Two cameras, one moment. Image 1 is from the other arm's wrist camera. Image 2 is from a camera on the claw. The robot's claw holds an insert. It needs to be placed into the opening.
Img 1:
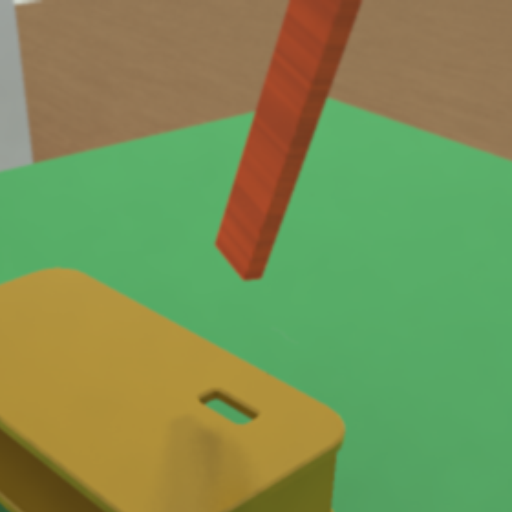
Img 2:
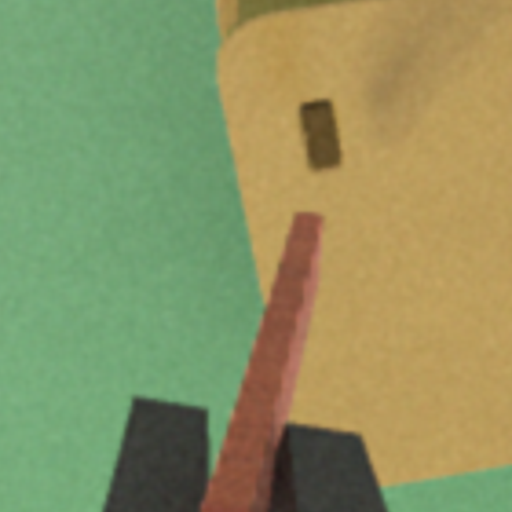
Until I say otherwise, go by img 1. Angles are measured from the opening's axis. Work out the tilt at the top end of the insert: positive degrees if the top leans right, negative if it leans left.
+15°

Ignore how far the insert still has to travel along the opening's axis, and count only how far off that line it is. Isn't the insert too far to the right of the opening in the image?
Yes

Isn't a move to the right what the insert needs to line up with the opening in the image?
No

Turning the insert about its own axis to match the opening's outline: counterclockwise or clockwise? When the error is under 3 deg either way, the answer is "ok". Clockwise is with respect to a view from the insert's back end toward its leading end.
Counterclockwise

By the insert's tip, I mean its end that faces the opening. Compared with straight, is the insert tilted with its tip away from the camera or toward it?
It's tilted with its tip away from the camera.

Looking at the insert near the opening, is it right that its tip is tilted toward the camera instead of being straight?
No

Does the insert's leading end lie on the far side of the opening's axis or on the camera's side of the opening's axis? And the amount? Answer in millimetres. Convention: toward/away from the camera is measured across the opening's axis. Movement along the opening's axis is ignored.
Far side, 3.7 mm

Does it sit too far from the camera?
Yes.
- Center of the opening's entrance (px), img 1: (228, 405)
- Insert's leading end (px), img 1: (237, 260)
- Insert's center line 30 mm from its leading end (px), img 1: (309, 47)
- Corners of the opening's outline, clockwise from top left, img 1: (196, 397), (216, 387), (260, 413), (240, 424)
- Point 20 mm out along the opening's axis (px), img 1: (229, 284)
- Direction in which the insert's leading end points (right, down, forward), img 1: [-0.23, 0.68, 0.69]
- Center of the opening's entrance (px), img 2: (321, 136)
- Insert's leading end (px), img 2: (306, 249)
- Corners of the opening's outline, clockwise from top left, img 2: (298, 105), (332, 99), (343, 167), (310, 172)
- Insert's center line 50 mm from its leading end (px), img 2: (257, 435)
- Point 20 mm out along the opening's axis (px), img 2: (332, 222)
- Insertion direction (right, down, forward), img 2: [-0.02, -0.38, 0.92]
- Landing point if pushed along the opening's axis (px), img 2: (297, 154)
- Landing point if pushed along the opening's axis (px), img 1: (235, 392)
